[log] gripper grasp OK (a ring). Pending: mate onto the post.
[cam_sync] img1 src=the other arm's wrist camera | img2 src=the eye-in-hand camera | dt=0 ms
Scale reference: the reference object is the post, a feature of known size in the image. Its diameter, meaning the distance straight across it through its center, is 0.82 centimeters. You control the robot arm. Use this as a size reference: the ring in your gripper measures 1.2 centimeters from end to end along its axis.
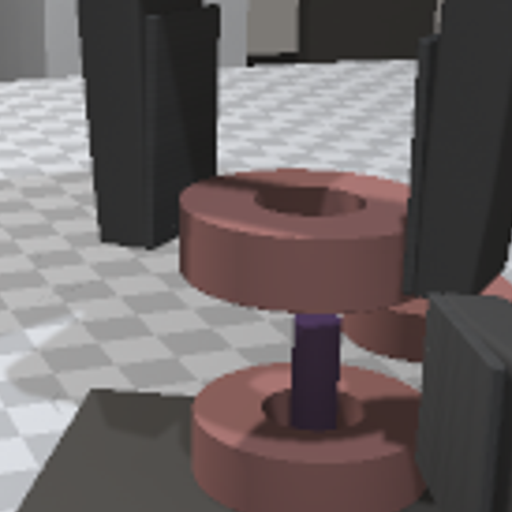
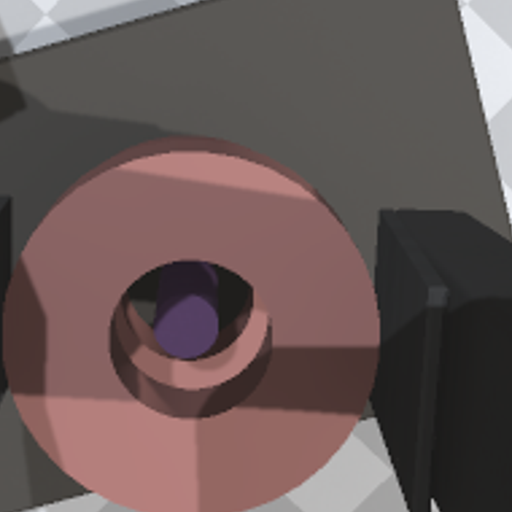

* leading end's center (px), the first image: [307, 270]
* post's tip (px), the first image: [317, 319]
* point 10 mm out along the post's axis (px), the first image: [320, 262]
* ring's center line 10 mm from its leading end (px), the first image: [309, 211]
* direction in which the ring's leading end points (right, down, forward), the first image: [-0.01, 0.92, 0.38]
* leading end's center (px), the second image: [191, 315]
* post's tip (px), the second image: [186, 326]
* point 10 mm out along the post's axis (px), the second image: [185, 347]
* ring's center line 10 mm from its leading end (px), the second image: [190, 336]
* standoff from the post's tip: 9.7 mm
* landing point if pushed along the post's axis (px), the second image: [192, 296]
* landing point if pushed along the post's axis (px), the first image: [305, 326]
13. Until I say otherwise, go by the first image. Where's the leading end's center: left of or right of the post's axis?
left
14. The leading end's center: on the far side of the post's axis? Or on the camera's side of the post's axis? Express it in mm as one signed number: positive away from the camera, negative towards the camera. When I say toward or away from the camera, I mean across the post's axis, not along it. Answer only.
-3.3
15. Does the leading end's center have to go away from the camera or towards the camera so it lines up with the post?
away
